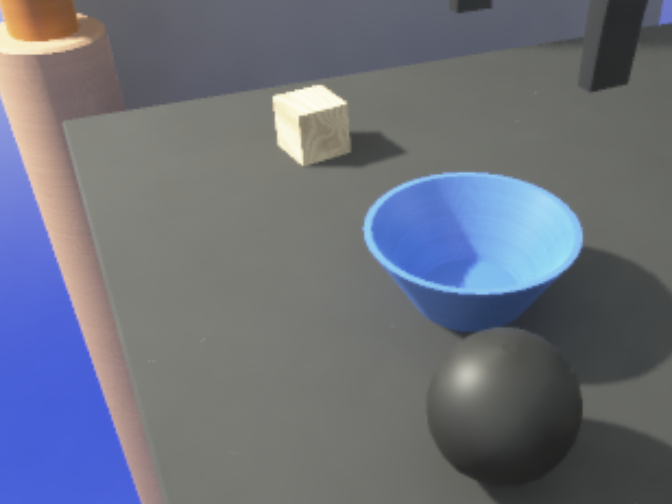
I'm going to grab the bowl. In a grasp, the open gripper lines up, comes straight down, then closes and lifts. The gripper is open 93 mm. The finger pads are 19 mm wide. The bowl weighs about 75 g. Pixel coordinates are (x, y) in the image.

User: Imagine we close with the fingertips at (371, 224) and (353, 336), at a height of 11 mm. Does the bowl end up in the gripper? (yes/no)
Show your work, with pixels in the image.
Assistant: Way in: clear.
The fingers overlap it by 31 mm from their tips.
They meet a corner or a slope.
That's too steep for friction to hold.
Answer: no
